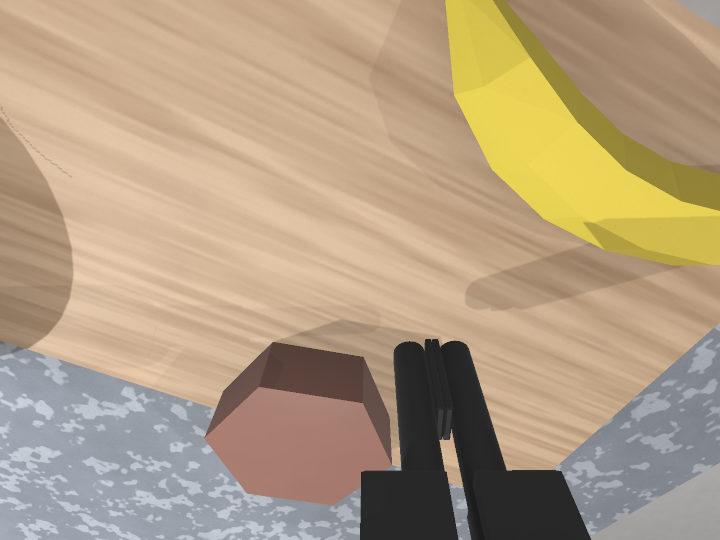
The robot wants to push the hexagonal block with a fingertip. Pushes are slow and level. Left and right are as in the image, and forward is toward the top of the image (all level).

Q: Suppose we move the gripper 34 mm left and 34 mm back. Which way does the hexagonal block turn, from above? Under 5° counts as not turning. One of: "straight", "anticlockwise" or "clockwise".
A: straight
